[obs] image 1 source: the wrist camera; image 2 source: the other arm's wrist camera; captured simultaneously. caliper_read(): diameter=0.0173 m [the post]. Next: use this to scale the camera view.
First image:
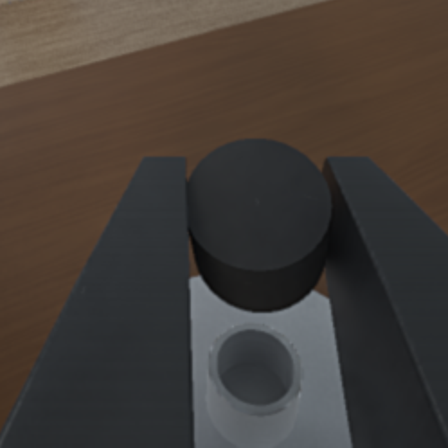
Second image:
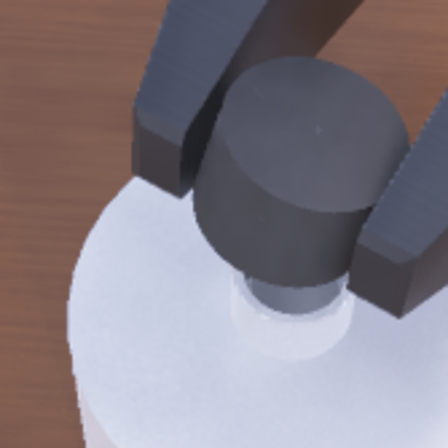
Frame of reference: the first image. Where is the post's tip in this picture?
x=255, y=365
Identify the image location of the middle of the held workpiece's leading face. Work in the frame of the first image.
x=258, y=246
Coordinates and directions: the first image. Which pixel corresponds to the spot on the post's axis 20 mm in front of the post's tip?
x=262, y=294
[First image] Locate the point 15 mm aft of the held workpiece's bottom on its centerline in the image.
x=256, y=200
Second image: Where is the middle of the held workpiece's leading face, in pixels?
x=281, y=212
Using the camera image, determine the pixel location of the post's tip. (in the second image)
x=295, y=267
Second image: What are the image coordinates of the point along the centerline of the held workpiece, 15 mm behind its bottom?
x=315, y=135
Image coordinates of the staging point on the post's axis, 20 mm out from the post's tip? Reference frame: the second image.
x=302, y=194
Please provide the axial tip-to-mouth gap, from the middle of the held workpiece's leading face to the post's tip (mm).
24.8 mm
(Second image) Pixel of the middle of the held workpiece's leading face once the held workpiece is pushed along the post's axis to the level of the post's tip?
x=275, y=301
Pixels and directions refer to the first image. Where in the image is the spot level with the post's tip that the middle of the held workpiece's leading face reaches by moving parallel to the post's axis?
x=250, y=335
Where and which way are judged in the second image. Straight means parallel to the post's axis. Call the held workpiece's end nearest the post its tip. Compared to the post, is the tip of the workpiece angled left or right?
Left.
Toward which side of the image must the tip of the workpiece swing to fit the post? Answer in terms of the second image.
Right
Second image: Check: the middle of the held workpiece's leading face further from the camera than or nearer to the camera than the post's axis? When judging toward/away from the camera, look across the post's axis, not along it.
nearer
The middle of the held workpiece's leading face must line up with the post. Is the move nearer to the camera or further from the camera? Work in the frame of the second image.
further
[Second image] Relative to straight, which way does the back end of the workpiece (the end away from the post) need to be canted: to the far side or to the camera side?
Camera side
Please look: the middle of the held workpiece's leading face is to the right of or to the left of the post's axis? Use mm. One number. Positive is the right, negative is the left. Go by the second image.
-2.3
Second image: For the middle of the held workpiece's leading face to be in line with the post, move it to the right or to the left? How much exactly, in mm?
right, 2.3 mm
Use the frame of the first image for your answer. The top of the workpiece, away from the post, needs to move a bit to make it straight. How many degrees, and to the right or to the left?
4° to the right
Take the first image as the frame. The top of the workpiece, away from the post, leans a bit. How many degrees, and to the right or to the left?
4° to the left
